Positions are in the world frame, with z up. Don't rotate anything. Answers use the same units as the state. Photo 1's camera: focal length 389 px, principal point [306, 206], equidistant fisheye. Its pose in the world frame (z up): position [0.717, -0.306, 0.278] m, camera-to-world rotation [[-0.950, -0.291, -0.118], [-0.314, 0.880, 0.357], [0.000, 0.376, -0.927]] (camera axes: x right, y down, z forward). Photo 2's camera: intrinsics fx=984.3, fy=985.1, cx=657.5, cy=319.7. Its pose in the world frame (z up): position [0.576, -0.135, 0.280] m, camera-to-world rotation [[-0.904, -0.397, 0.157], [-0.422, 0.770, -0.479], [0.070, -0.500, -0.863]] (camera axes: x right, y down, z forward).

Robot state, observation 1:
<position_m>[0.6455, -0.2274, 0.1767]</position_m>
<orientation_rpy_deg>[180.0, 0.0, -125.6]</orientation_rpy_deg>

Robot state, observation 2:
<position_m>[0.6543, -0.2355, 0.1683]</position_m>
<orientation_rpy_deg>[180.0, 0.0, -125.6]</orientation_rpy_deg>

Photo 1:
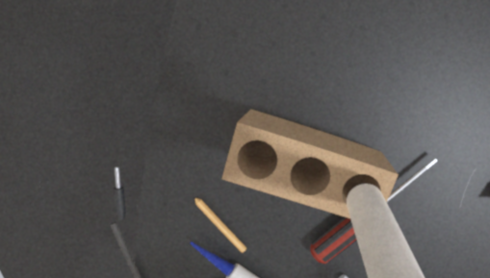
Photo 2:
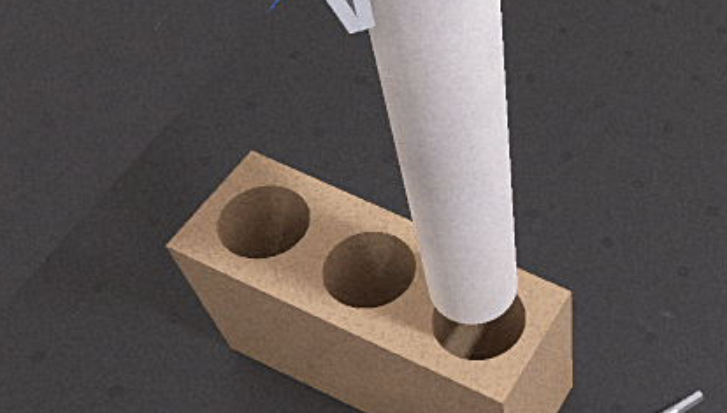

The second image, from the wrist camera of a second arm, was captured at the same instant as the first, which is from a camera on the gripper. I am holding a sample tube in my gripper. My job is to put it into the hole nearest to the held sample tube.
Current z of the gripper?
0.1683
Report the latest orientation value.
[180.0, 0.0, -125.6]
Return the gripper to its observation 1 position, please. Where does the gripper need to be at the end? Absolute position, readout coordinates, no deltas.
[0.6455, -0.2274, 0.1767]
